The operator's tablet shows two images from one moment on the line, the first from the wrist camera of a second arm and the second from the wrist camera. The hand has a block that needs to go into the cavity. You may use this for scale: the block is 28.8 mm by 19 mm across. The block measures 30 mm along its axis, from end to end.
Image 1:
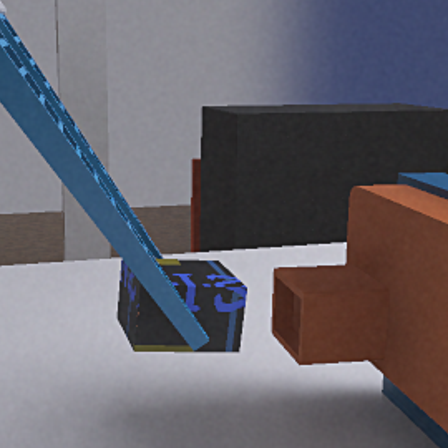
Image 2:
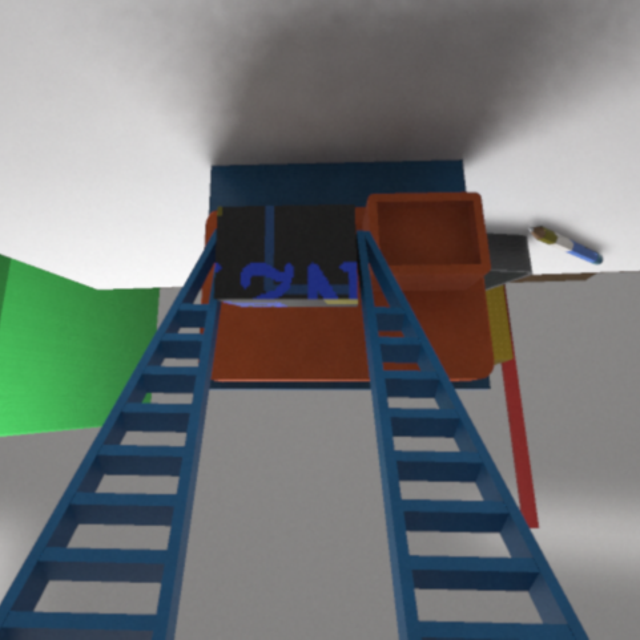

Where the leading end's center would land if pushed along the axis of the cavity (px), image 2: (302, 288)
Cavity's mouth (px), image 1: (286, 314)
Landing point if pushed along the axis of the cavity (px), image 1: (326, 299)

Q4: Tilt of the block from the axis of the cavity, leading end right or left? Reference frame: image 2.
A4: Right

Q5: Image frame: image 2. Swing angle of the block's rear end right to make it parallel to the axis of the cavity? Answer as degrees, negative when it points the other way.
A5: 3.2

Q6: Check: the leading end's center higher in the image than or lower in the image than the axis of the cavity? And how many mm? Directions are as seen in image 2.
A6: Lower, 17 mm
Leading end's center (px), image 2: (298, 267)
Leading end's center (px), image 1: (228, 304)
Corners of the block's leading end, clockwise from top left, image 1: (218, 260), (247, 287), (239, 352), (212, 319)
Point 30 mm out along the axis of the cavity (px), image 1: (201, 319)

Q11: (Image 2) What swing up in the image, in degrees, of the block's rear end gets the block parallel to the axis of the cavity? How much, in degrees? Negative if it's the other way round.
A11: 5.3

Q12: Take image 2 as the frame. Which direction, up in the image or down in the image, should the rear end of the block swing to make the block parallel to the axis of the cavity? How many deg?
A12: Up, 5.3°
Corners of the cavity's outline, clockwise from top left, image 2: (376, 202), (473, 200), (481, 264), (380, 265)
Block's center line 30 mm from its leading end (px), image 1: (127, 302)

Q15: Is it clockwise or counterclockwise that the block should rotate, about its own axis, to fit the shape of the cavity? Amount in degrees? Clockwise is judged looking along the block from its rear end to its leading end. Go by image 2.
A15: Counterclockwise, 0.9°
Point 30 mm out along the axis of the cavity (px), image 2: (446, 202)

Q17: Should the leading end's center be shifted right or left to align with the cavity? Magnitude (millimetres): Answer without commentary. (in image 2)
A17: Right, 38 mm

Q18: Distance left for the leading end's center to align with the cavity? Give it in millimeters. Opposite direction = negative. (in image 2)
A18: -38
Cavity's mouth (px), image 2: (427, 232)
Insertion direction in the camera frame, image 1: [0.98, -0.05, 0.18]
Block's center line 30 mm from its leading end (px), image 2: (285, 251)
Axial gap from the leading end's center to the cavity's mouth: 30 mm
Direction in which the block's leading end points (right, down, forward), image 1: [0.97, 0.03, 0.26]

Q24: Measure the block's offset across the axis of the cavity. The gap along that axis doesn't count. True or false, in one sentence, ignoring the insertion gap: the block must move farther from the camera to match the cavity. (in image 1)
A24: True, it must move farther from the camera.

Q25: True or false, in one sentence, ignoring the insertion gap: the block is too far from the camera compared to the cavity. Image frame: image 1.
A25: False, it is not too far from the camera.

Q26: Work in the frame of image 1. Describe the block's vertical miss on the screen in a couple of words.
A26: Too far up

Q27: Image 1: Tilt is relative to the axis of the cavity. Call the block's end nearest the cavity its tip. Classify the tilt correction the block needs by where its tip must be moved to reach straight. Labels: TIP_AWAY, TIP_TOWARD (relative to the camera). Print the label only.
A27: TIP_TOWARD
